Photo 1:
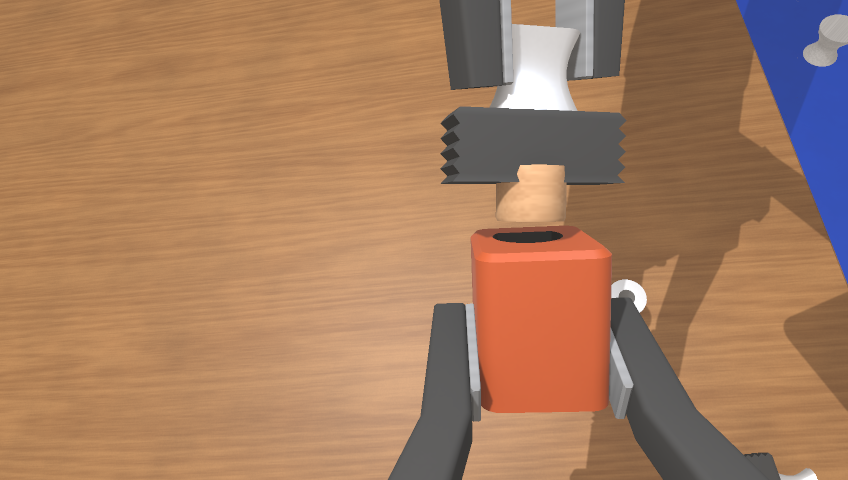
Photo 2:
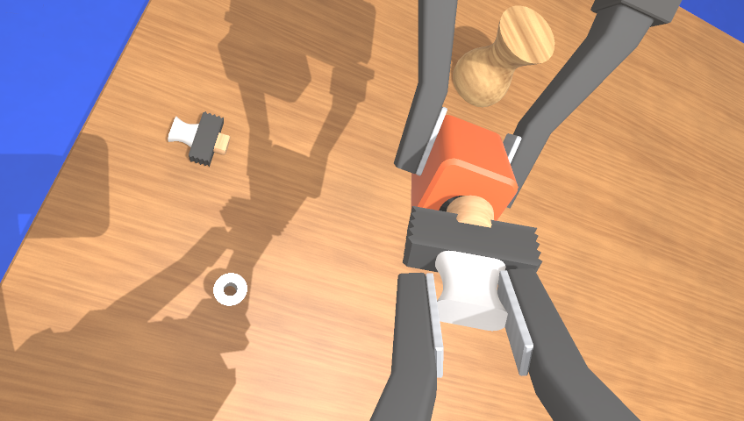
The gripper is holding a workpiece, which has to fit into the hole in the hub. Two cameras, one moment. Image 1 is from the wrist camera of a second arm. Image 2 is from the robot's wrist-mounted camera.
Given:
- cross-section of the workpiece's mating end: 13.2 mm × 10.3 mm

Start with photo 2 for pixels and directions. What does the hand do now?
Tilt the workpiece's rear end 6° right and 5° to the near side, pivoting on its leading end. Turn it 14° clockwise, as seen from its rear end. Move the workpiece 2.4 mm left and 3.4 mm to the far side. Then push it straight in.
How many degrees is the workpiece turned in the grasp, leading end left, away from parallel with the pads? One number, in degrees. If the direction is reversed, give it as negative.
-9
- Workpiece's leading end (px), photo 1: (530, 220)
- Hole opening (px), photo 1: (527, 235)
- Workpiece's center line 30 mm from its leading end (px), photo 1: (532, 60)
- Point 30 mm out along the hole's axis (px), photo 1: (525, 80)
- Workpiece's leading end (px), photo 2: (469, 212)
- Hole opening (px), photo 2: (461, 214)
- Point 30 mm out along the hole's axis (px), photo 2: (472, 289)
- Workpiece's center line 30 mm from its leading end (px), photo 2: (469, 298)
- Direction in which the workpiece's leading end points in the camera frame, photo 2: [0.16, -0.67, 0.72]
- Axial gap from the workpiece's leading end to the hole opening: 3.7 mm
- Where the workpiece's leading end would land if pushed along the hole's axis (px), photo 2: (468, 204)
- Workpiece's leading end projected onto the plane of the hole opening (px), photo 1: (530, 239)
